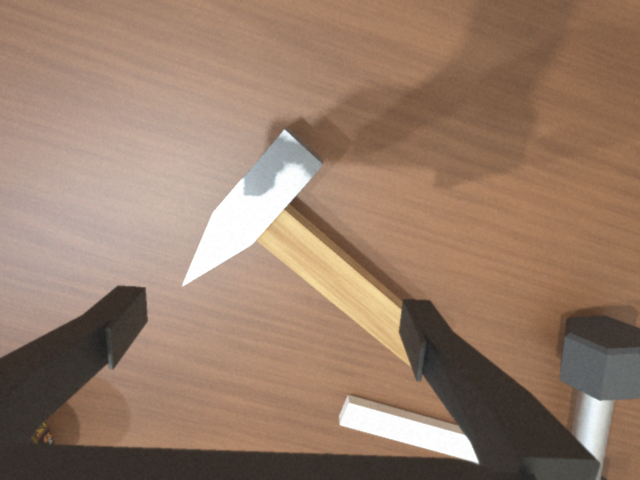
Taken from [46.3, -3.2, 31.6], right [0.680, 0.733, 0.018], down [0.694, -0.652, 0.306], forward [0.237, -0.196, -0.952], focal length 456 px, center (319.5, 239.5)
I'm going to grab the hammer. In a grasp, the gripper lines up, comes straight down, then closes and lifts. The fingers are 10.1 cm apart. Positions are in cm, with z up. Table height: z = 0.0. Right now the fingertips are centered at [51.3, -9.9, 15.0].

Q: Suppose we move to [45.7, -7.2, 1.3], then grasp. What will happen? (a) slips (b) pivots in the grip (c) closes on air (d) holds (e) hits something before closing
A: a

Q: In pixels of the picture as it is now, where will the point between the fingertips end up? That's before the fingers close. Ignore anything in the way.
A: [259, 130]
